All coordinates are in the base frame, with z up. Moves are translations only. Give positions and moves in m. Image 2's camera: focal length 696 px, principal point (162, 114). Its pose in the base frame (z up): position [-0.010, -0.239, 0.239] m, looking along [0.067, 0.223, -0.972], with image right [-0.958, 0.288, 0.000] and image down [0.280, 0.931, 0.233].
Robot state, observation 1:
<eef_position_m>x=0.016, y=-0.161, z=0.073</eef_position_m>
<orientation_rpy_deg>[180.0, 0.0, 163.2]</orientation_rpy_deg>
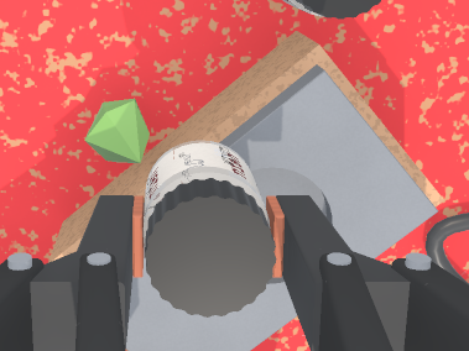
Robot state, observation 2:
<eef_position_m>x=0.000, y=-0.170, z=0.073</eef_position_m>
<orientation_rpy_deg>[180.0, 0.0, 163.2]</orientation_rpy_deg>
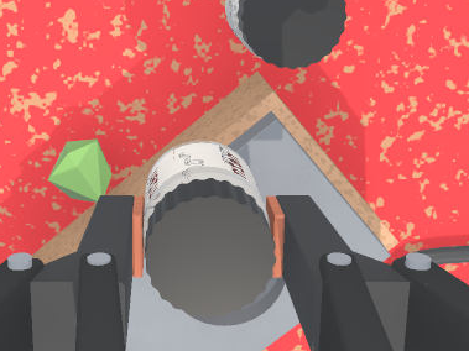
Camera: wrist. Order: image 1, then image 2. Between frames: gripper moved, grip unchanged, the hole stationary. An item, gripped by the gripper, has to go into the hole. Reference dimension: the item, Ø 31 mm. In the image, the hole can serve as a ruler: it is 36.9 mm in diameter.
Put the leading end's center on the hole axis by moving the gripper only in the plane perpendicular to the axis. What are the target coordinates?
x=0.000, y=-0.142, z=0.073
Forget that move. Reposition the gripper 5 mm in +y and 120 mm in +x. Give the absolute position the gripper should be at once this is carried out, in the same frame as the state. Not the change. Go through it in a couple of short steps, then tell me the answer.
Now at x=0.000, y=-0.170, z=0.073
Move by x=0.120, y=0.005, z=0.000
x: 0.000 + 0.120 = 0.120
y: -0.170 + 0.005 = -0.165
z: 0.073 + 0.000 = 0.073
Answer: x=0.120, y=-0.165, z=0.073
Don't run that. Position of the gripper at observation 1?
x=0.016, y=-0.161, z=0.073
